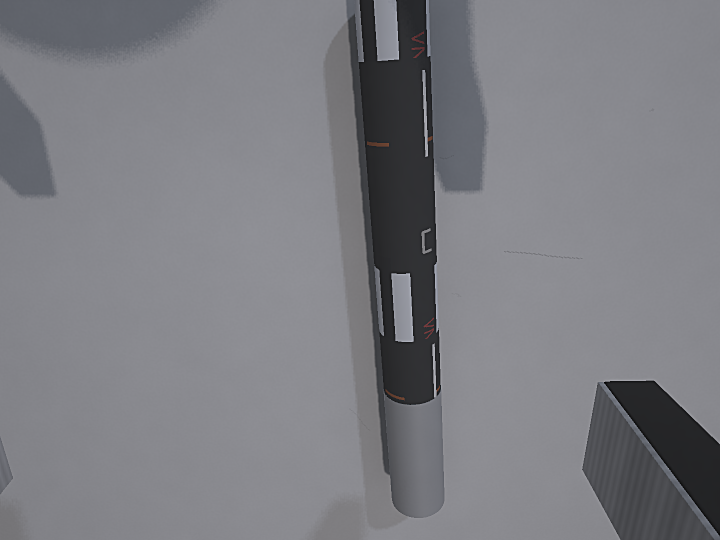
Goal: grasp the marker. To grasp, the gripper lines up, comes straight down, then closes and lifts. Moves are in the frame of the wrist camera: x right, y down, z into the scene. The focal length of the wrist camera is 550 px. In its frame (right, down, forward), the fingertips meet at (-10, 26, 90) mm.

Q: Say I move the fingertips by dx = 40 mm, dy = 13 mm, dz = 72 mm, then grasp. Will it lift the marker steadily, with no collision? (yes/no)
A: yes
